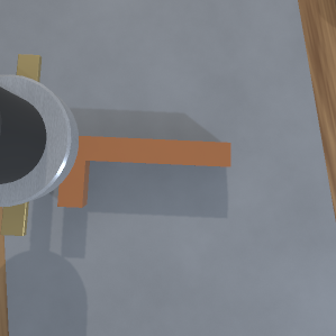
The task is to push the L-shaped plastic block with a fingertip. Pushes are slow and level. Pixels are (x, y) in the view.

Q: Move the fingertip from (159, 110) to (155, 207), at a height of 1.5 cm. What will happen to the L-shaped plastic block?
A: It slides, and turns clockwise by about 45° (seen from above).
